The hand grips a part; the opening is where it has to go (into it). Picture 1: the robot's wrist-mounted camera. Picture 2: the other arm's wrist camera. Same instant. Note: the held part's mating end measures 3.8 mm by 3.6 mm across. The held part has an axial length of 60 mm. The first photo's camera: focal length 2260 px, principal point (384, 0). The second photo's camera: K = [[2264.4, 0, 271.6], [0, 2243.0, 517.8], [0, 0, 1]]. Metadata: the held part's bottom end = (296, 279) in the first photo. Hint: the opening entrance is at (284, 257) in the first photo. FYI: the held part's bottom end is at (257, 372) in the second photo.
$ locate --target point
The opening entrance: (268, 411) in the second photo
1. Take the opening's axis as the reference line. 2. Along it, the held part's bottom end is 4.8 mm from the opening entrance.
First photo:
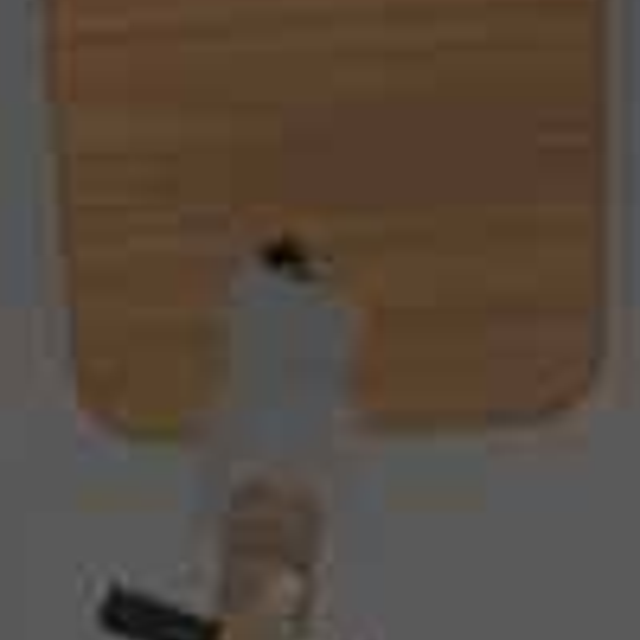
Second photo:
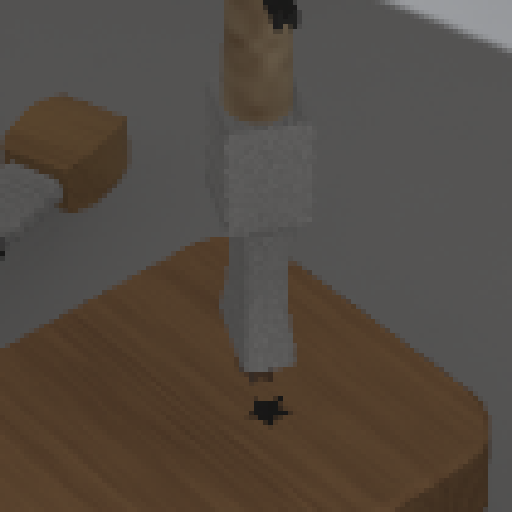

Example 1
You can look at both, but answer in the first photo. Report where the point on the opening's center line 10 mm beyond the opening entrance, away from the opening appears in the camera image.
(284, 314)
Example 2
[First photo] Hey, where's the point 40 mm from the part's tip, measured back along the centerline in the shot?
(266, 569)
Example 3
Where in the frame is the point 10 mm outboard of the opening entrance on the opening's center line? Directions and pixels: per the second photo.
(264, 337)
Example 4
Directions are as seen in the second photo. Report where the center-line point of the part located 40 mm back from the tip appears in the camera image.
(257, 45)
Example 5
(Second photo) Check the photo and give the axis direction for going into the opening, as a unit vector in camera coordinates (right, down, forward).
[0.04, 0.69, 0.73]
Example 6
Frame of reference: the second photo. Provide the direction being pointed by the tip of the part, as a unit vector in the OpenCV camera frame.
[0.00, 0.65, 0.76]
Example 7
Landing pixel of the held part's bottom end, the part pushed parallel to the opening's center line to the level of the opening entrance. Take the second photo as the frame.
(259, 407)
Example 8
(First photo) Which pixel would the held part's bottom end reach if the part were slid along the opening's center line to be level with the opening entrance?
(296, 253)
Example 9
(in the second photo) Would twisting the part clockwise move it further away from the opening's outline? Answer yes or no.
Yes
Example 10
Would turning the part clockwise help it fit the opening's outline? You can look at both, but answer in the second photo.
No.
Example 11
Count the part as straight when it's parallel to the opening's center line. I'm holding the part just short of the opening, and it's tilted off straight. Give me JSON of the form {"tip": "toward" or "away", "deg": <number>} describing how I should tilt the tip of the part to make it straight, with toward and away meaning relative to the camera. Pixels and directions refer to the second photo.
{"tip": "toward", "deg": 2.6}
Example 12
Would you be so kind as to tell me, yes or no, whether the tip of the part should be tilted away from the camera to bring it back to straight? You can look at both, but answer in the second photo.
No
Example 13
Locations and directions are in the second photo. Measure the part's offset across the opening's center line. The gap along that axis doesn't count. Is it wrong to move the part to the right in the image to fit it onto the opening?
No
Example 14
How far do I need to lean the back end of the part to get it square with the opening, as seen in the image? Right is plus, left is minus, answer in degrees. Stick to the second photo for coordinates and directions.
-2.3°
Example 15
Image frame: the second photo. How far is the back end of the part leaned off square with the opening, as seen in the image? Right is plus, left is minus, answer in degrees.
2.3°
